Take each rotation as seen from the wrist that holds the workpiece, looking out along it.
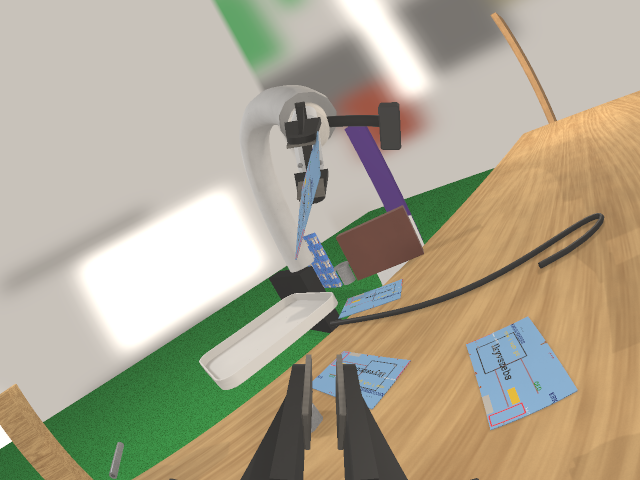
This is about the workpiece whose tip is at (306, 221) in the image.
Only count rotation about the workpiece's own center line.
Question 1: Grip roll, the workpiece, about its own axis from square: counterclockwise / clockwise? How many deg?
counterclockwise, 22.8°
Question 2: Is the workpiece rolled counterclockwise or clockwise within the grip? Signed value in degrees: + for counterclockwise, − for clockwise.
22.8
